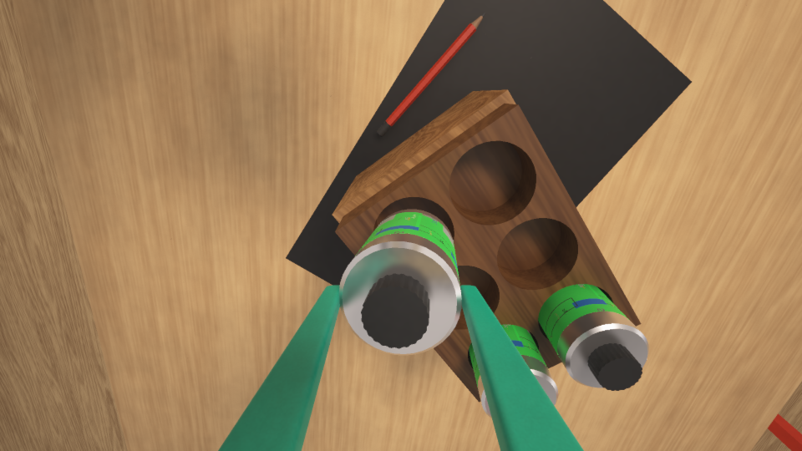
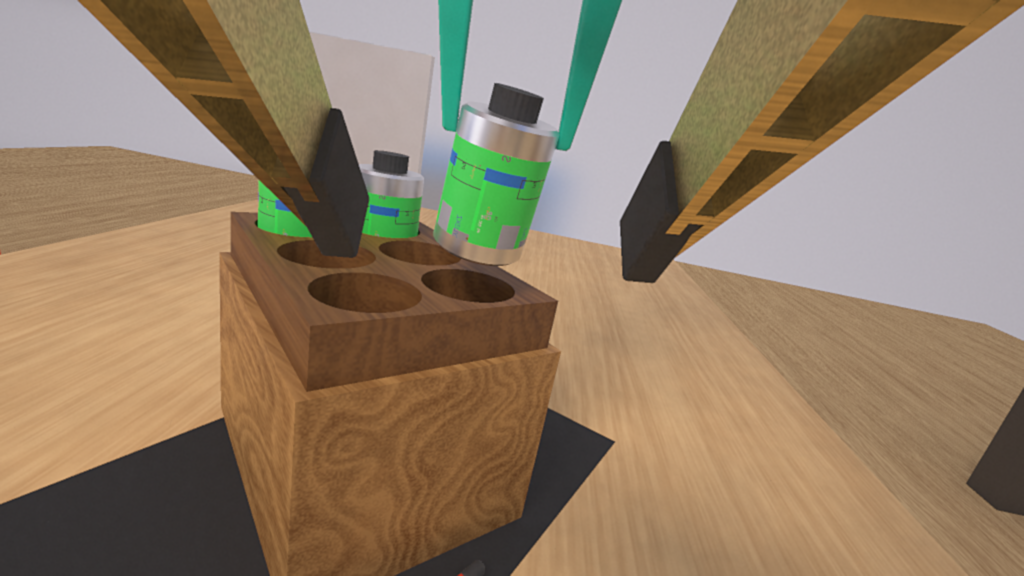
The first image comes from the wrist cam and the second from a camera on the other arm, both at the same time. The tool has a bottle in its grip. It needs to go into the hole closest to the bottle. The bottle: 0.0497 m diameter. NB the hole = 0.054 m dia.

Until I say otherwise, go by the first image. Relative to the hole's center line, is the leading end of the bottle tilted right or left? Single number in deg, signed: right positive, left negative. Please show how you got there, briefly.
Leading end at (412, 249)
50 mm back along its center line: (403, 281)
If it were straight, that would be at (413, 295)
The difference has a component of 9.3 px left
At about 2.18 px/mm, that's 9.3 / 2.18 = 4.3 mm
Its rear end leans asin(4.3 / 50) = 5° that way, so its leading end points right
Answer: +5
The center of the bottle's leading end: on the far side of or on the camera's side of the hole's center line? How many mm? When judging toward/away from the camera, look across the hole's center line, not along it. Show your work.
The first image: leading end at (412, 249), hole at (413, 235)
The second image: leading end at (477, 246), hole at (468, 284)
Let g be the gap along the axis, d the offset away from the first image's camera, and s the offset to the right in the first image
s ≈ -1.1 mm
In the first image it looks 8.0 mm out along the axis: 0.39 g + 0.92 d + 0.01 s = 8.0
In the second image it looks 21.6 mm out along the axis: 0.95 g + 0.32 d - 0.01 s = 21.6
Solving: g = 23.1 mm, d = -1.1 mm
Answer: 1.1 mm to the camera's side
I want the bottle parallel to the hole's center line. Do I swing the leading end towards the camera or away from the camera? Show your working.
If it were straight, the bottle would be seen about 25° from end-on
It's seen about 18° from end-on
Its rear end leans 25 - 18 = 7° towards the camera, so its leading end points away from the camera
Answer: towards
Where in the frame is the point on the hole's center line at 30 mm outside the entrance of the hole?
(414, 256)
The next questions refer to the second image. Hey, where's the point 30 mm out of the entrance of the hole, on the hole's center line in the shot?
(477, 233)
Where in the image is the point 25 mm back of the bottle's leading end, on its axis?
(488, 204)
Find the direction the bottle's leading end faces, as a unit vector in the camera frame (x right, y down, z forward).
[-0.27, 0.86, 0.43]
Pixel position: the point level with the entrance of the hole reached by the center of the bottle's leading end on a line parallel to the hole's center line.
(470, 285)
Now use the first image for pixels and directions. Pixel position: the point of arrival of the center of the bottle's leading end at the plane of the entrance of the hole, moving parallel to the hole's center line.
(412, 234)
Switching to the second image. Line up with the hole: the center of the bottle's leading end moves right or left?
left
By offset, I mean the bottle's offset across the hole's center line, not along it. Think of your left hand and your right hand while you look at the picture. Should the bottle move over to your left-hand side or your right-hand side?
It should move over to the left-hand side.
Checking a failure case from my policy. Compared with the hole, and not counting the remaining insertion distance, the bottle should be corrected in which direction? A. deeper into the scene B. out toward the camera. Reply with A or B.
A
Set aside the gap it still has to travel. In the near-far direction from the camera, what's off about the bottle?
It's too near the camera.
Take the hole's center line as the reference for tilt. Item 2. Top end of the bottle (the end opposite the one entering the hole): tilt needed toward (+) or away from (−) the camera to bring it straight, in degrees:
-8°
